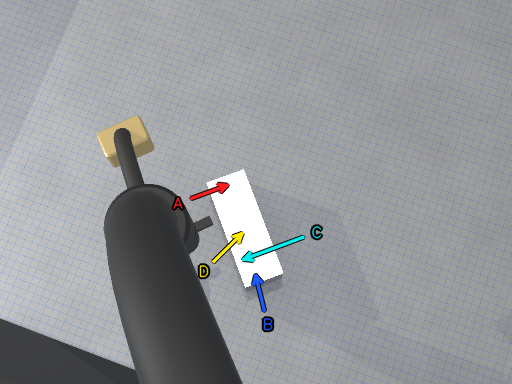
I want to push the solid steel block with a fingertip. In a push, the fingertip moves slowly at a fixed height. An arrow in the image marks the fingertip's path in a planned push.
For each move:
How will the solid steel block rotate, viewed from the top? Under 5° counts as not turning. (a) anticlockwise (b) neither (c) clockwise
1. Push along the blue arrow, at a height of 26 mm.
b
